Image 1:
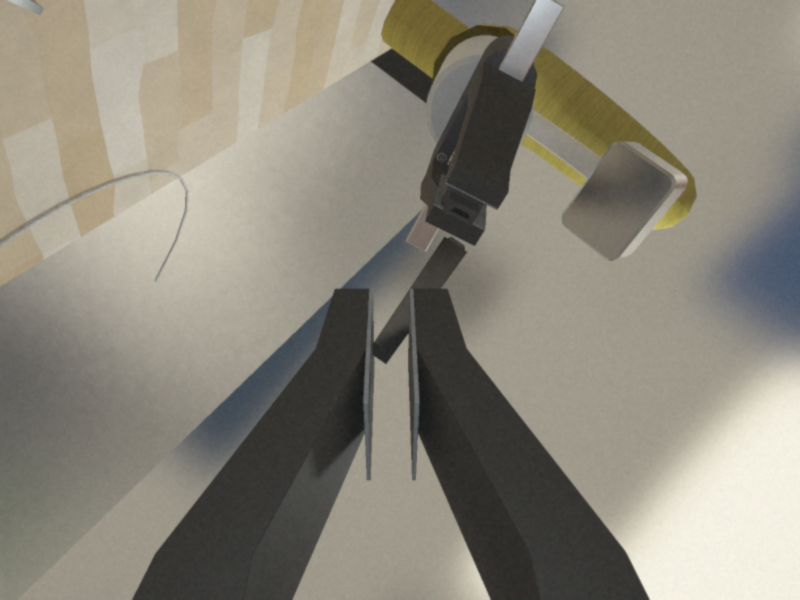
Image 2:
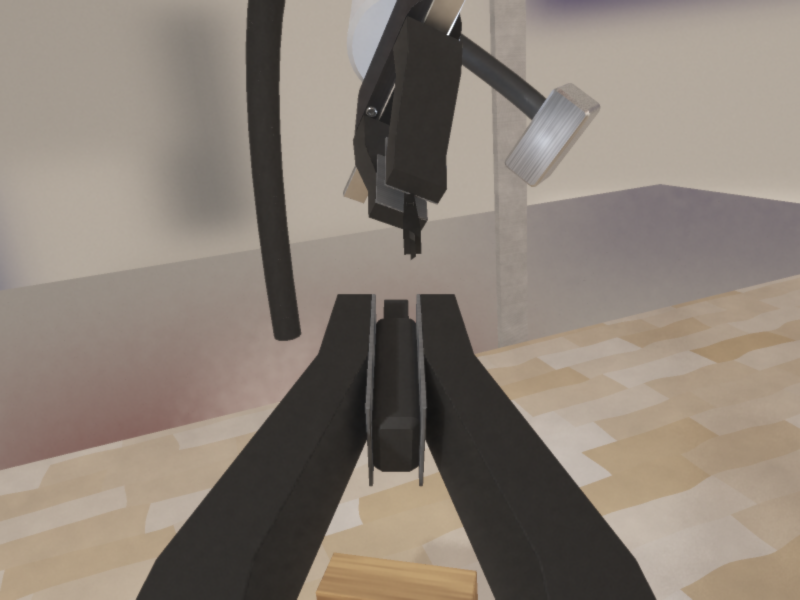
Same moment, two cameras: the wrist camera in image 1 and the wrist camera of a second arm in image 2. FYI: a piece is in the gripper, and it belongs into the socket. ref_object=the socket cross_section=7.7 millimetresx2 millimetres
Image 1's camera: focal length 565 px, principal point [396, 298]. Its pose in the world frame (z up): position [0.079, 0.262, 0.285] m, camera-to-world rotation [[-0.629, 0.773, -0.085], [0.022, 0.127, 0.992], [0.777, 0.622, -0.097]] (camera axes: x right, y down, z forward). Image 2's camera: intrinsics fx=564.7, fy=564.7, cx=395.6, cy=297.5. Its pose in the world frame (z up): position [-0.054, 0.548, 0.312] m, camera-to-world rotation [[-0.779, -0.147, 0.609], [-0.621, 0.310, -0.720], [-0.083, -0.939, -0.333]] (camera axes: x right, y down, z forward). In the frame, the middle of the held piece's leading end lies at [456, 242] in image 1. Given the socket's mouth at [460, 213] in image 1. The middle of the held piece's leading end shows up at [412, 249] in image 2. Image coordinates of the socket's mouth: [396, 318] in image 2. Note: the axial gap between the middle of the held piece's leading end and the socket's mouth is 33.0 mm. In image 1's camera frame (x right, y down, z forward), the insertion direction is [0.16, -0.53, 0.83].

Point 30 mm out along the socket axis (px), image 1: [454, 252]
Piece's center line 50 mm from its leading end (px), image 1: [402, 320]
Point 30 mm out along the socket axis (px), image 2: [396, 250]
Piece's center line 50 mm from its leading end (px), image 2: [409, 202]
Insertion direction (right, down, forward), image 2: [0.00, 0.59, -0.81]
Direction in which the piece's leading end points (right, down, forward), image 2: [0.00, 0.42, -0.91]
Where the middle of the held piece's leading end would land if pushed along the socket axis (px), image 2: [416, 323]
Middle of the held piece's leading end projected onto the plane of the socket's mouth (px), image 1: [463, 200]
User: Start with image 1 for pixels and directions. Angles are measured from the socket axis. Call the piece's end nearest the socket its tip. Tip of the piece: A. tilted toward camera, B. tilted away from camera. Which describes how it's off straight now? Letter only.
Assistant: B
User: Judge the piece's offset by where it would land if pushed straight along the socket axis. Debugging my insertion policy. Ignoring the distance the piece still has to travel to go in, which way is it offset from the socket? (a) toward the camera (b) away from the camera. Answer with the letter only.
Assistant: a
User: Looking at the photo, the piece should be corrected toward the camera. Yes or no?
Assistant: No
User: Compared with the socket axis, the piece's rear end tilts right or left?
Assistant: Left
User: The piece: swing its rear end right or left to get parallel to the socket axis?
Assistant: Right
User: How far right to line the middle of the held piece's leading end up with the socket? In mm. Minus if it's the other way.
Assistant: 0
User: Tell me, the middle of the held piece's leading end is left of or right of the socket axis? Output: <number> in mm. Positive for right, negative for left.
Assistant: 0
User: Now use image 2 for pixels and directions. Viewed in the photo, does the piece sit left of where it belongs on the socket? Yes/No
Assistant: No
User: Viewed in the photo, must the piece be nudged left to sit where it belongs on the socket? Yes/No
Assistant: Yes
